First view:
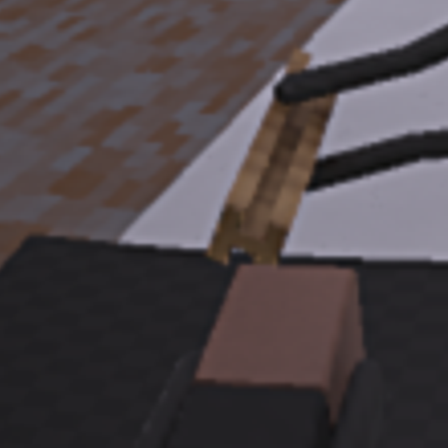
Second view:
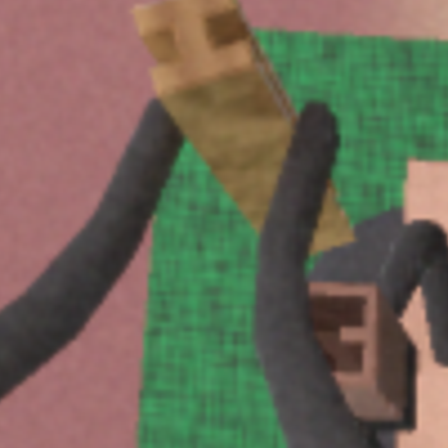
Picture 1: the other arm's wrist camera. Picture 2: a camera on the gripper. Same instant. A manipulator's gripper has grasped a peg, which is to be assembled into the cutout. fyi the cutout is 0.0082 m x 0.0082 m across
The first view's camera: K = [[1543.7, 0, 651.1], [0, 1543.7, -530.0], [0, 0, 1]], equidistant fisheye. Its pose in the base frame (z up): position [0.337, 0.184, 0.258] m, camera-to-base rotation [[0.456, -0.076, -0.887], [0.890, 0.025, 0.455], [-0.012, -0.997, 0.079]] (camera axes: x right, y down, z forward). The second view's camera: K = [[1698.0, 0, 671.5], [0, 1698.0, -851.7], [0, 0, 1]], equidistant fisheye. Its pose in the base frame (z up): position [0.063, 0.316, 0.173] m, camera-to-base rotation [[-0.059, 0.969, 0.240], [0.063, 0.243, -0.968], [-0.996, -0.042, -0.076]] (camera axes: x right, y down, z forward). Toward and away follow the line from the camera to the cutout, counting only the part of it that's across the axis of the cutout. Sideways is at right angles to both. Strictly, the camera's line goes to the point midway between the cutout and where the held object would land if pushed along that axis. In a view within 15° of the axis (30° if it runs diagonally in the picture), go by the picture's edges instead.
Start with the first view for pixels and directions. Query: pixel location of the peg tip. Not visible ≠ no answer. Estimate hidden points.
(247, 243)
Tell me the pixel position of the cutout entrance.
(302, 314)
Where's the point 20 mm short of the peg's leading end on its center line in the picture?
(279, 163)
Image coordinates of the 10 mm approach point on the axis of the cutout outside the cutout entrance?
(317, 264)
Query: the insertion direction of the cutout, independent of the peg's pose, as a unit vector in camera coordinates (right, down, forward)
[0.06, -0.01, -1.00]
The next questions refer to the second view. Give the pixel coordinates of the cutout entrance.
(322, 332)
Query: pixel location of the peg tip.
(306, 218)
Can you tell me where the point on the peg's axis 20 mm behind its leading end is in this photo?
(263, 152)
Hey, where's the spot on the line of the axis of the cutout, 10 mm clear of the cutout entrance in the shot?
(303, 310)
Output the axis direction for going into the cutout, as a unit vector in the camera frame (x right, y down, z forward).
[-0.01, 0.79, 0.62]
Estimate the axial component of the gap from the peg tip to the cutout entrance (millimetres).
14.9
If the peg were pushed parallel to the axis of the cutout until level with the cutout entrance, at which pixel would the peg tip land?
(333, 258)
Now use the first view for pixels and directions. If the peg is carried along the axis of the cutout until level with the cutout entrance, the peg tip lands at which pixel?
(218, 315)
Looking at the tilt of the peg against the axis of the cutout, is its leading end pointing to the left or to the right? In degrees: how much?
0 deg
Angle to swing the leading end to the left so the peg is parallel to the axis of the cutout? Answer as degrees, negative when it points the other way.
0
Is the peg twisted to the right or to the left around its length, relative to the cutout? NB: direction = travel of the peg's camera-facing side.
Right
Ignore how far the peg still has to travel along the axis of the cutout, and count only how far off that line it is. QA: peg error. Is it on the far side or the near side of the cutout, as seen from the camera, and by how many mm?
Far side, 3.5 mm
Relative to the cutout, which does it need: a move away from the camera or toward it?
toward
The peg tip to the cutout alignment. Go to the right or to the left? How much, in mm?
7.2 mm right
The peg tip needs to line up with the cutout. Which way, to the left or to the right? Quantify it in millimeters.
7.2 mm right
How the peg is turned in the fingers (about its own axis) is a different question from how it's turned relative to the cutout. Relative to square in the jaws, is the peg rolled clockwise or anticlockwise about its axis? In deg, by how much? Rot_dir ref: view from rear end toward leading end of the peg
23 deg anticlockwise
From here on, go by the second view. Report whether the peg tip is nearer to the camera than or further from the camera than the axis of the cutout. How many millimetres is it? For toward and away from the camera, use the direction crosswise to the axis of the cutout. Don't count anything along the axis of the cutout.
5.9 mm further
